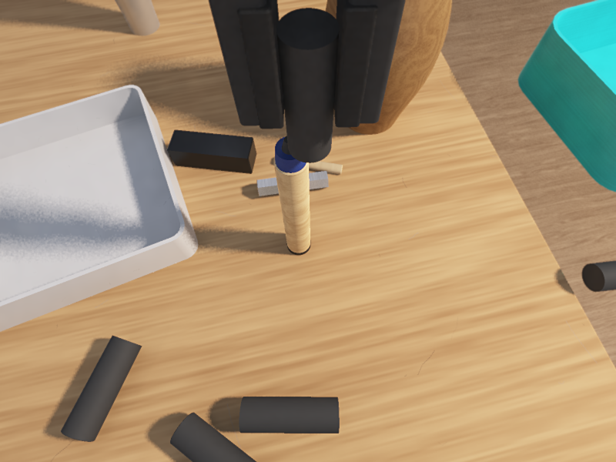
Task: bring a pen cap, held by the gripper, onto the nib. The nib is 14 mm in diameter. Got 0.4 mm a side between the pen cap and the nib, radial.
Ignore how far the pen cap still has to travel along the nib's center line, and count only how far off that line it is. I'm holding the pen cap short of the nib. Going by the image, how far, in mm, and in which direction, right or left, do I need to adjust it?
8.2 mm, left
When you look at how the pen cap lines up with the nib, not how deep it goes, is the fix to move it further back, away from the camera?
Yes
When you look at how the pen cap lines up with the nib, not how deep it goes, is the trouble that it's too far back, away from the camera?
No
